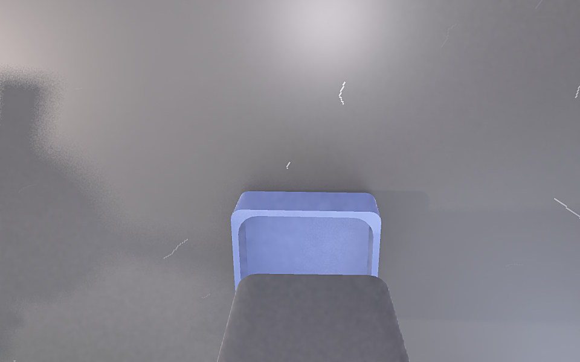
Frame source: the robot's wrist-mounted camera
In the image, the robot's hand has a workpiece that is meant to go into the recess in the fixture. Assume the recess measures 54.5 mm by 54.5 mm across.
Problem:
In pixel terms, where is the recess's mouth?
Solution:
(305, 276)

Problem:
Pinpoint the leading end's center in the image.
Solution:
(311, 336)

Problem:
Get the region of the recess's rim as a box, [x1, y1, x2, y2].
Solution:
[237, 215, 374, 332]

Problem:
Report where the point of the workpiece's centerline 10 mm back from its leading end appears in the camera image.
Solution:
(312, 355)

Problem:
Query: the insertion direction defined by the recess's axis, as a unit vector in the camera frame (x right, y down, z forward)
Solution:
[0.07, -0.34, 0.94]

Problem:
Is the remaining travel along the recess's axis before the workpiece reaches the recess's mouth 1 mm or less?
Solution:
No

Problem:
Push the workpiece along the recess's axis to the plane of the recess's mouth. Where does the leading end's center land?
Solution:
(313, 293)

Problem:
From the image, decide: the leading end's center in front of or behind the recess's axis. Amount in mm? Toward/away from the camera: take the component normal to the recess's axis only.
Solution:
Behind, 7.9 mm

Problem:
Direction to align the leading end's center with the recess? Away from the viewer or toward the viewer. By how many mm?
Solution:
Toward, 7.9 mm

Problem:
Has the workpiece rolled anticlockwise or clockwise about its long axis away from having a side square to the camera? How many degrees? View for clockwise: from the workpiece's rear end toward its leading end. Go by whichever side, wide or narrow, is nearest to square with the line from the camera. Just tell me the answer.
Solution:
Clockwise, 1°

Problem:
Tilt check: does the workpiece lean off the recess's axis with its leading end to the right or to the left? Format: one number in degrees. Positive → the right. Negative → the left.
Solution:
-2

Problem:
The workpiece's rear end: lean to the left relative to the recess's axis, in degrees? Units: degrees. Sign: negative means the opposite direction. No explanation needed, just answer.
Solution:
-2
